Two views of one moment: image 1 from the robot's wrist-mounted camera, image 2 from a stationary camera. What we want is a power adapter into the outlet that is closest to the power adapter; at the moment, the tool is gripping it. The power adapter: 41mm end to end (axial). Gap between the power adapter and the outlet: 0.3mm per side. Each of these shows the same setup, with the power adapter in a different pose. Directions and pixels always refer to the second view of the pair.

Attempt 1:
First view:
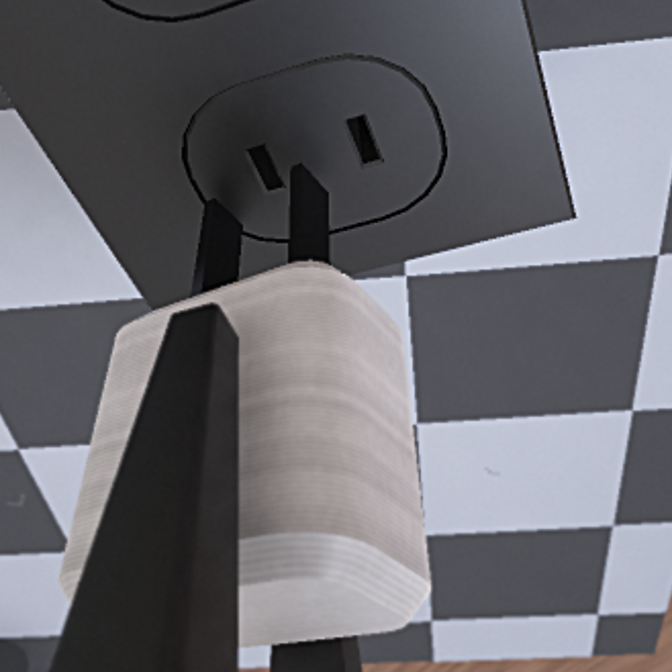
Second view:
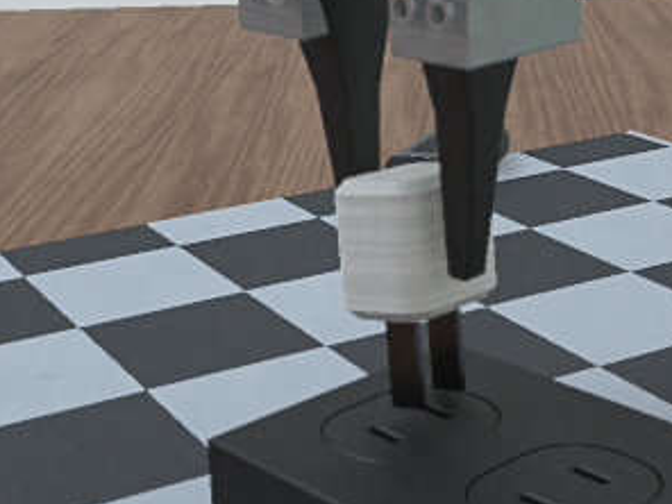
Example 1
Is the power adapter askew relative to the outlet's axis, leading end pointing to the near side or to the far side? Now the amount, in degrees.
9 deg to the near side
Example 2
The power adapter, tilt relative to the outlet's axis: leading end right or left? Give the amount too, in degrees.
3 deg right
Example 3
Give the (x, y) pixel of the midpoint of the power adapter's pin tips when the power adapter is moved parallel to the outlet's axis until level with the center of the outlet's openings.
(429, 405)
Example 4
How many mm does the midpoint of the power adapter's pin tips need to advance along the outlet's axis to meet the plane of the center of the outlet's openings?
1.2 mm

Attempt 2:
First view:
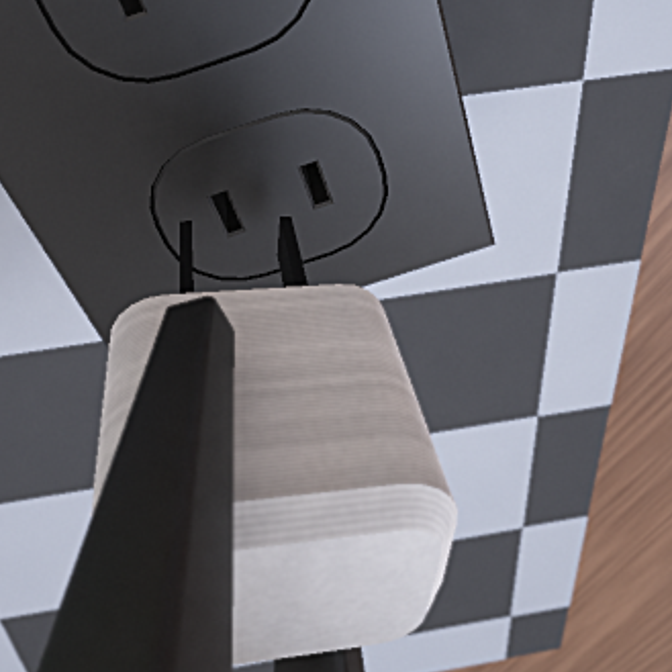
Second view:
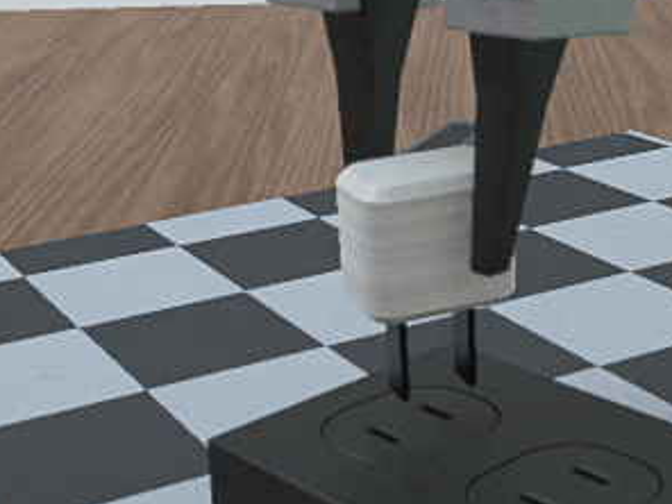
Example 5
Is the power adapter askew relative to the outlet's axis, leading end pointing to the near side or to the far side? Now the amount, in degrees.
2 deg to the far side
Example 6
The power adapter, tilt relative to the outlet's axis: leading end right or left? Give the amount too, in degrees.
1 deg right
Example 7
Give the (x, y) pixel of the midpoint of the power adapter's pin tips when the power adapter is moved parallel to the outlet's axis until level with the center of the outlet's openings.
(433, 412)
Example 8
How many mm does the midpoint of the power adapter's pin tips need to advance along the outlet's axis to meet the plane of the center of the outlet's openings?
4.8 mm

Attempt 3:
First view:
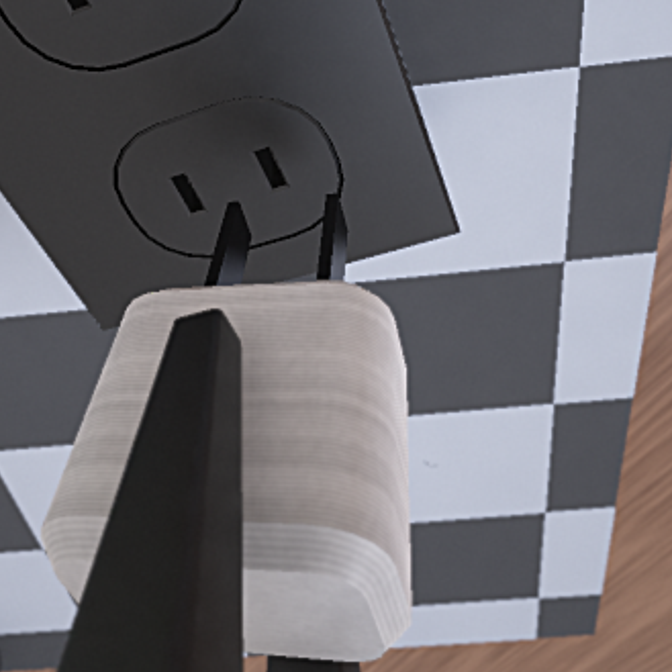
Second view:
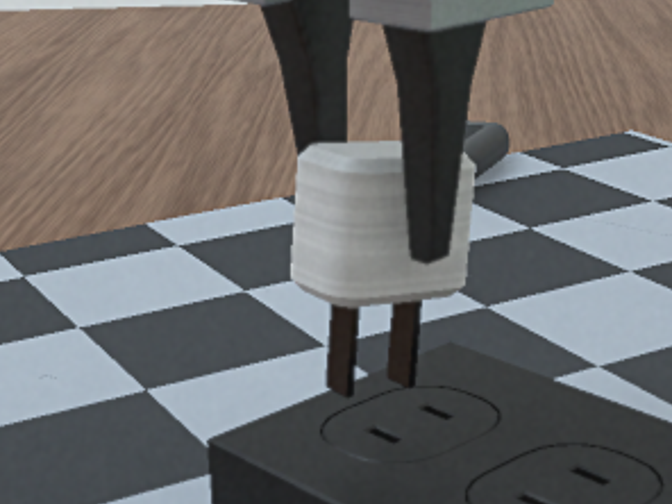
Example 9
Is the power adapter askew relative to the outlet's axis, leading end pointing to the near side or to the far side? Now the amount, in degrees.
6 deg to the near side
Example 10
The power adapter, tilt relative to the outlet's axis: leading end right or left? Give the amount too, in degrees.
6 deg left
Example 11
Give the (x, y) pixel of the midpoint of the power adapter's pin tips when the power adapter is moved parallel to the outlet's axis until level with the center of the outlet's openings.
(372, 437)
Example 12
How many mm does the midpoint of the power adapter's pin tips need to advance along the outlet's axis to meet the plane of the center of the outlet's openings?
9.1 mm

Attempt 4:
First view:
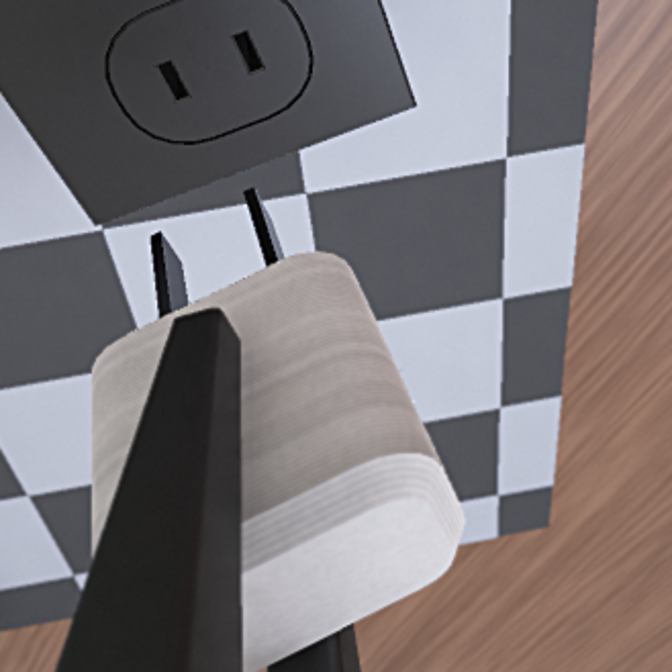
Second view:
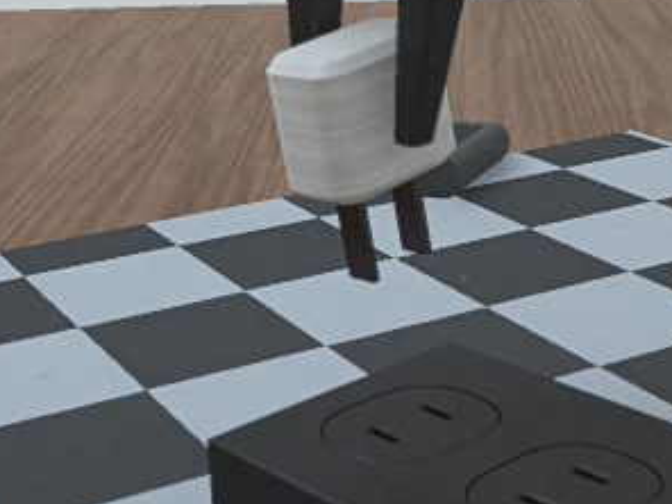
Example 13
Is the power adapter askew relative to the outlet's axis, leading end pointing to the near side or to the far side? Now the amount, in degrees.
3 deg to the far side
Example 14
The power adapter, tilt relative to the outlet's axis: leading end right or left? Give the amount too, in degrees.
8 deg right
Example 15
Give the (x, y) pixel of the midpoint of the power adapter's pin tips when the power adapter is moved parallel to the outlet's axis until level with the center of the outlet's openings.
(396, 404)
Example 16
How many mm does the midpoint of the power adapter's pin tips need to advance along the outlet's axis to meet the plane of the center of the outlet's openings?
26.2 mm

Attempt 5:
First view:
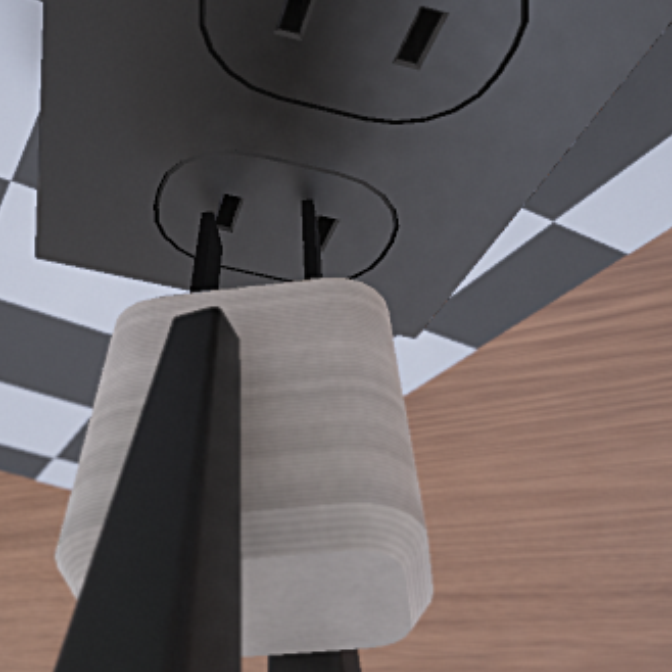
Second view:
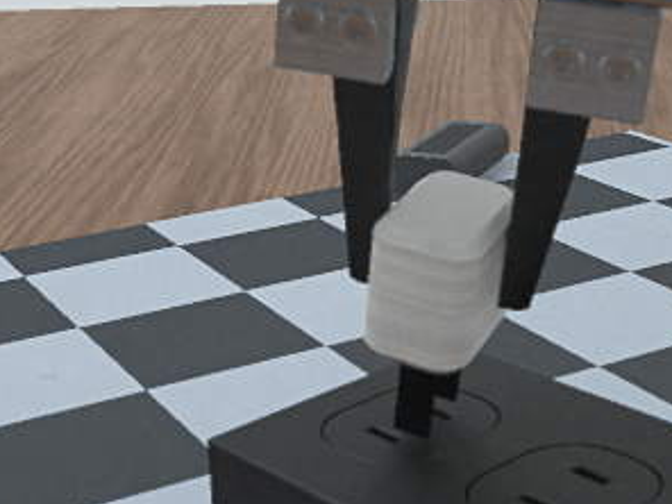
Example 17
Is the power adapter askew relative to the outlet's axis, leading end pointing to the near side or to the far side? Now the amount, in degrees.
10 deg to the far side
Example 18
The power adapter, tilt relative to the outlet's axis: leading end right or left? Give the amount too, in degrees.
7 deg left
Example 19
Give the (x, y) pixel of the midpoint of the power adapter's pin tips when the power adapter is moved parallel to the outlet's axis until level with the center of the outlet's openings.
(425, 421)
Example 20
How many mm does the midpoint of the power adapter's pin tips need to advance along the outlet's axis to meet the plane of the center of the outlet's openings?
1.4 mm

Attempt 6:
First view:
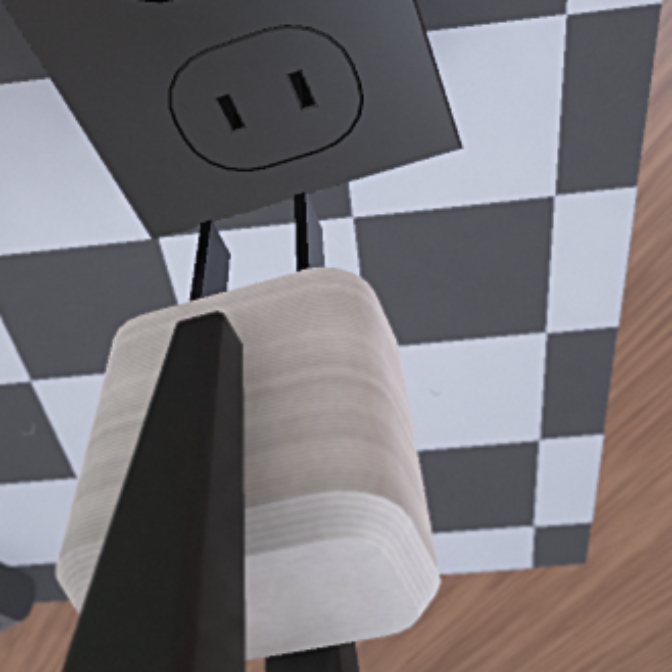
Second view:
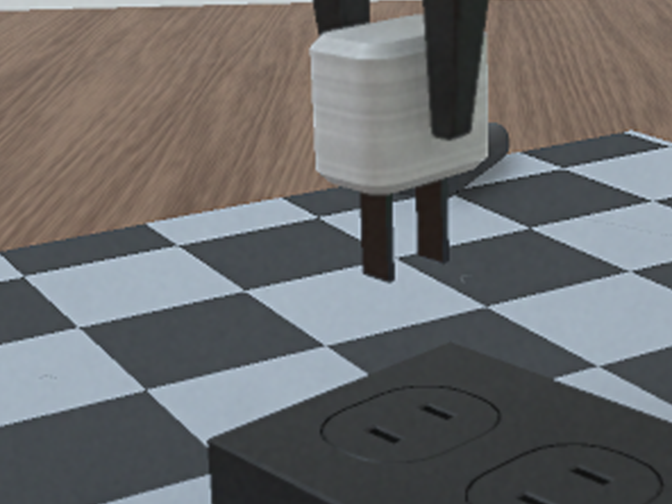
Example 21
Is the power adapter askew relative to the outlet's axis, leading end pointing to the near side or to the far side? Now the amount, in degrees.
0 deg
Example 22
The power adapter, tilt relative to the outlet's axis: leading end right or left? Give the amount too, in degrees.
0 deg
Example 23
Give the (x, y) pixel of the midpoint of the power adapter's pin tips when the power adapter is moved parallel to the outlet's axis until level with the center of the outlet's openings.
(410, 422)
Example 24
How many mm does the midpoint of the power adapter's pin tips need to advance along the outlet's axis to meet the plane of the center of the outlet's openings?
28.2 mm
